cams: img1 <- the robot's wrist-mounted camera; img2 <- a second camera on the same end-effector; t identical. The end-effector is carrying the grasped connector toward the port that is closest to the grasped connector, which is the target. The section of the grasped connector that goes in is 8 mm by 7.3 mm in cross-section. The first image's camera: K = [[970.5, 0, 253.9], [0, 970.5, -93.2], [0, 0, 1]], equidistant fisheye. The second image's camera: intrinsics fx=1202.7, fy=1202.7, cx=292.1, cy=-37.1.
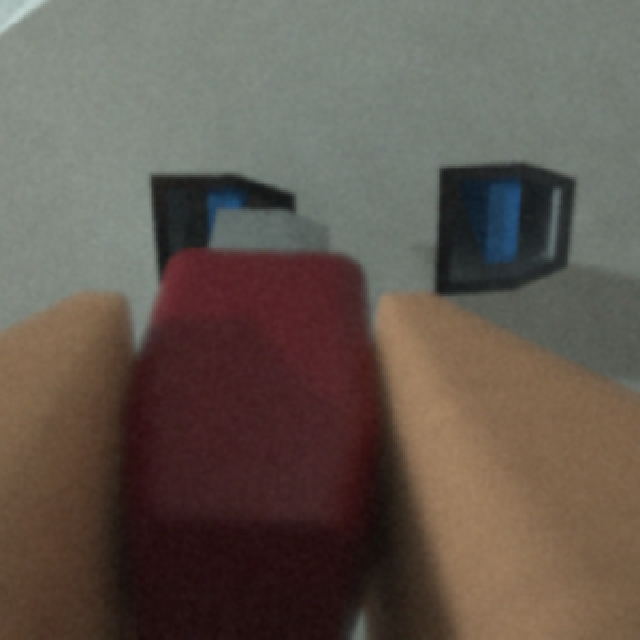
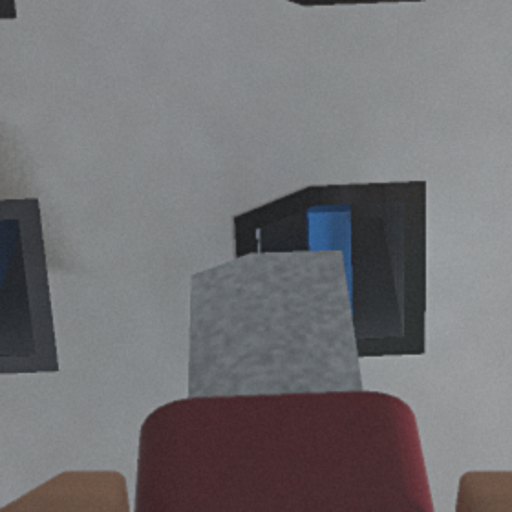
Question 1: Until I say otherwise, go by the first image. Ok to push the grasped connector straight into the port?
No. Tilt the grasped connector's tail end 2° right and 5° farther from the camera, pivoting on its tip. Twist it 2° counterclockwise, as seen from its tail end. Shift the grasped connector 3.4 mm left. Then guide it straight in.
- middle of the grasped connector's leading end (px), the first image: [274, 262]
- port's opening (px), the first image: [224, 240]
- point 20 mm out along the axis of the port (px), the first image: [203, 425]
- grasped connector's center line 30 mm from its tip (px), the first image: [241, 579]
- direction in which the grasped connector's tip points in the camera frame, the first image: [0.06, -0.09, 0.99]
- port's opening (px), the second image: [331, 273]
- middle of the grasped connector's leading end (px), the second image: [266, 314]
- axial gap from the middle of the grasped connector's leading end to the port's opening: 3.2 mm
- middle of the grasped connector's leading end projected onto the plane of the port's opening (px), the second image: [265, 277]
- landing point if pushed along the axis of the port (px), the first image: [274, 239]
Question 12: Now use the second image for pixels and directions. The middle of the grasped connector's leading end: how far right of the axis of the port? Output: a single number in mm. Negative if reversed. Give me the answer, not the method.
-3.5
